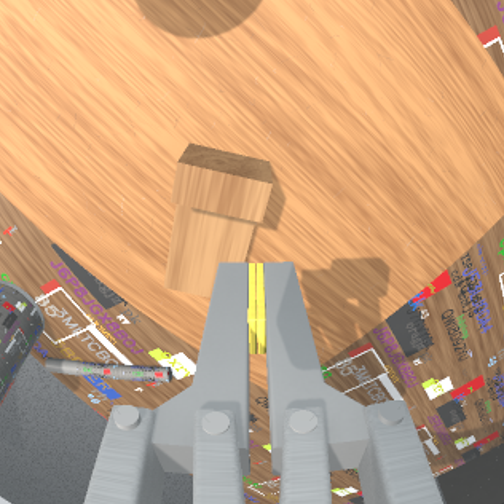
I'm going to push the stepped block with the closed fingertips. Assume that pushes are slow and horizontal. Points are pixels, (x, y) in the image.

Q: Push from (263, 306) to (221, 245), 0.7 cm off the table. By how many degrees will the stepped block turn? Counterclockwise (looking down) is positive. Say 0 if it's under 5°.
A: -28

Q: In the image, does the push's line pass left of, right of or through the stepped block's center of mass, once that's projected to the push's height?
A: Left of it
